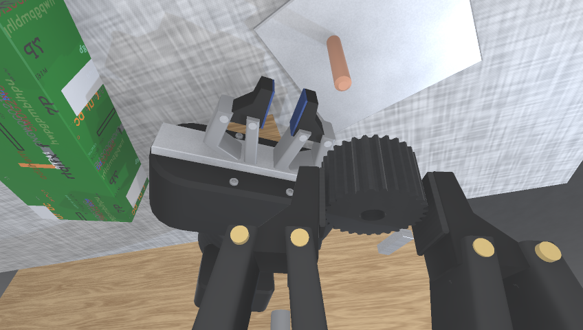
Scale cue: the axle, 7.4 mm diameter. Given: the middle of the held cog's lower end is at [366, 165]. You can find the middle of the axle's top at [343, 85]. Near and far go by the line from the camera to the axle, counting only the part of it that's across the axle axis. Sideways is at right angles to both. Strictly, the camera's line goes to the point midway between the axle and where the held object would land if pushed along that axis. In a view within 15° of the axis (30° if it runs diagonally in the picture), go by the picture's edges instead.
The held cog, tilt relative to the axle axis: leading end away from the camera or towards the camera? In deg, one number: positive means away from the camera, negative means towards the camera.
-5

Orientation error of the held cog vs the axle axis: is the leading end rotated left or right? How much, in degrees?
5° right

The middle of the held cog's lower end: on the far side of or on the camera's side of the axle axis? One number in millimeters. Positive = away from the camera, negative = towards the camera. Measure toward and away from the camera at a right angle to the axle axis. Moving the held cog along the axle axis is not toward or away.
+4.7

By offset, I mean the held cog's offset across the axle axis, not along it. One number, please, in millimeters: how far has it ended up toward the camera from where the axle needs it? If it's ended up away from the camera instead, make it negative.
-4.7 mm
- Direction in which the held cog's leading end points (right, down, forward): [0.06, -0.82, 0.57]
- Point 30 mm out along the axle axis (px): [353, 131]
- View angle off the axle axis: 33°
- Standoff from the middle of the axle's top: 42.7 mm
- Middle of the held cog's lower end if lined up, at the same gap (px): [359, 157]
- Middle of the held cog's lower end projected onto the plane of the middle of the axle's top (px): [349, 93]
